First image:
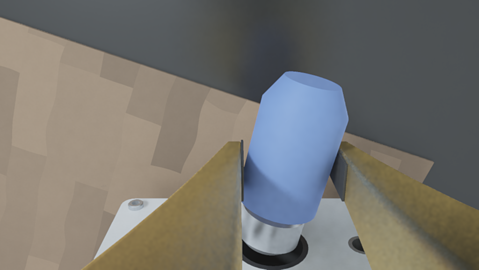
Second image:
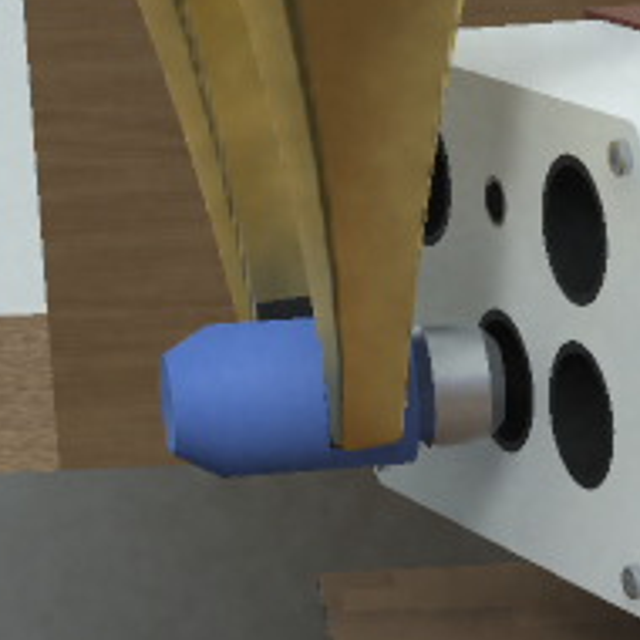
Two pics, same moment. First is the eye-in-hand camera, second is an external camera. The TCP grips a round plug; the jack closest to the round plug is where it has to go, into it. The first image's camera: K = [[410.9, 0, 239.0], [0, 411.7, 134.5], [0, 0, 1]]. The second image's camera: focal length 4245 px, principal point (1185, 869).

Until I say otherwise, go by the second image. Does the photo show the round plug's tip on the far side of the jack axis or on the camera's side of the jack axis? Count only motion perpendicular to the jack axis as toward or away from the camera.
camera's side

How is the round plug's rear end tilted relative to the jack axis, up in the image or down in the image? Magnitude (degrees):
3 deg up

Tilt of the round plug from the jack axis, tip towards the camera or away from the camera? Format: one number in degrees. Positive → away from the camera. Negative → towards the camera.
-13

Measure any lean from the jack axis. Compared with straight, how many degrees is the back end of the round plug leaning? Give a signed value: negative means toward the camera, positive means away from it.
+13°

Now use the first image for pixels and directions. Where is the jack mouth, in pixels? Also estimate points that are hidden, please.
(271, 245)

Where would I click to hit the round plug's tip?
(264, 240)

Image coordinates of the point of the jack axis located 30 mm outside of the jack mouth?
(274, 153)

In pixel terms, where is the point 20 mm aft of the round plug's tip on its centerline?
(282, 182)

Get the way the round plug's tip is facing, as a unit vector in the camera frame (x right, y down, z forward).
[-0.22, 0.91, 0.36]

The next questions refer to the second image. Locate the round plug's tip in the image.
(497, 381)

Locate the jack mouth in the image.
(503, 380)

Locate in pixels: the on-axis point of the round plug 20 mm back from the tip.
(365, 390)

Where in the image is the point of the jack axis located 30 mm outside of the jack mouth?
(318, 402)

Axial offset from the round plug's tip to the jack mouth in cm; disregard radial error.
0.19 cm

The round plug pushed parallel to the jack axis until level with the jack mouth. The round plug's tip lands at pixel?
(508, 380)

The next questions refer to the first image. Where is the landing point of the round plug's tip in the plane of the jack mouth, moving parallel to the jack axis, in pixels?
(264, 245)

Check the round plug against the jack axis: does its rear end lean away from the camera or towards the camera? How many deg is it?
1 deg away

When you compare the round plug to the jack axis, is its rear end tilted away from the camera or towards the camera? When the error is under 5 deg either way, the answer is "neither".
neither
